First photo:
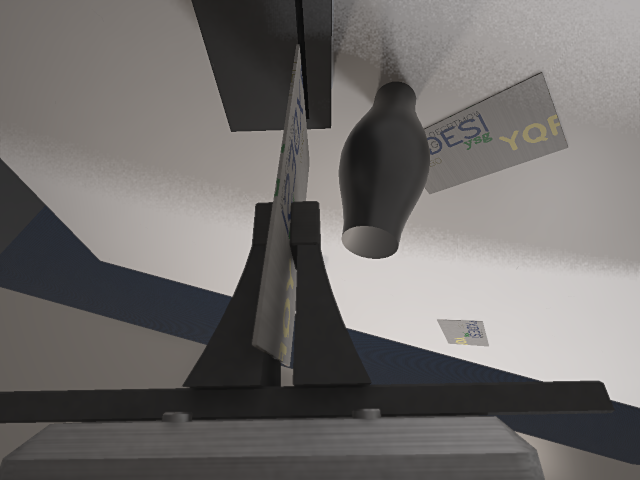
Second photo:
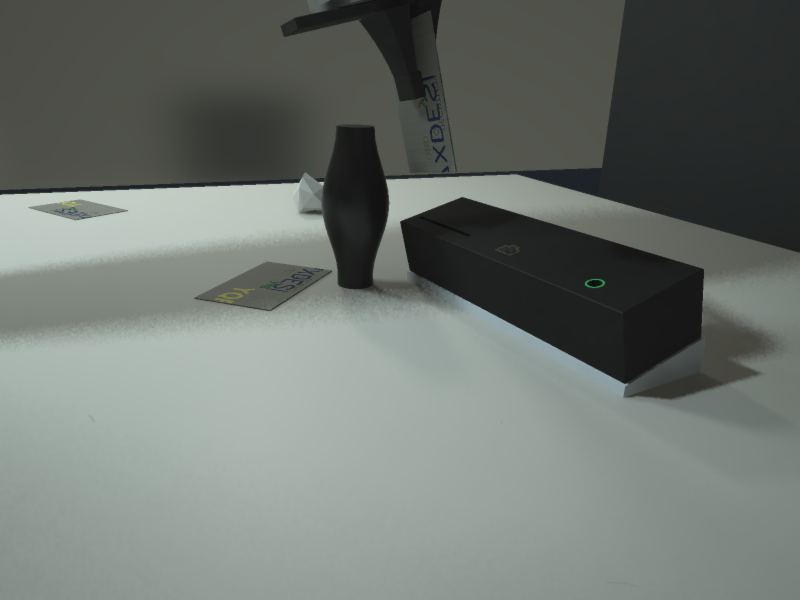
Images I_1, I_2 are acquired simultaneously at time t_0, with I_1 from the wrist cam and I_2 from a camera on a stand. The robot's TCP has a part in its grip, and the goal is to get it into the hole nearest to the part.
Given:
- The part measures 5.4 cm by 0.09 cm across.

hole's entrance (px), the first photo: [302, 62]
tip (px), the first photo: [304, 114]
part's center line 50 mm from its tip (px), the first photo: [290, 234]
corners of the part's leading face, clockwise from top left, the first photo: [296, 48], [299, 48], [309, 159], [307, 159]
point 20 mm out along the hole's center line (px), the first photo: [302, 88]
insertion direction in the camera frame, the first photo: [-0.01, -0.82, 0.57]
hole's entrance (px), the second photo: [443, 225]
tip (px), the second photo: [431, 172]
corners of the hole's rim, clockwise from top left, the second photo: [418, 217], [422, 216], [471, 234], [467, 236]
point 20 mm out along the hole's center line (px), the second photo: [438, 196]
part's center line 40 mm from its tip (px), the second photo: [420, 104]
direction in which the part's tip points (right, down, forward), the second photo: [0.19, 0.94, 0.29]
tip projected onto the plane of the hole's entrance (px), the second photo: [441, 225]
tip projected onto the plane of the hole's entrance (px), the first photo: [305, 65]

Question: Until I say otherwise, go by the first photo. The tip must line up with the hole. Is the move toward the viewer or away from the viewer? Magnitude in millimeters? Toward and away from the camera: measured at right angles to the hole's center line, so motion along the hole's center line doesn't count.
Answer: toward, 1 mm

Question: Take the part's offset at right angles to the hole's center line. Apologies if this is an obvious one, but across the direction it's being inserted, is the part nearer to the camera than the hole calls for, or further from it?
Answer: further

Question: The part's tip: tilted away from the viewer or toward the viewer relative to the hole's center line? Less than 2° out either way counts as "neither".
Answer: toward

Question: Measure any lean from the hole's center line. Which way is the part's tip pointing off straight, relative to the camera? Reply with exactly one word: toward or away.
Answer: toward

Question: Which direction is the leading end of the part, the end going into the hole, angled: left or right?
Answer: right

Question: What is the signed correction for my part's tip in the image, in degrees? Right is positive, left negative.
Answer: -4°
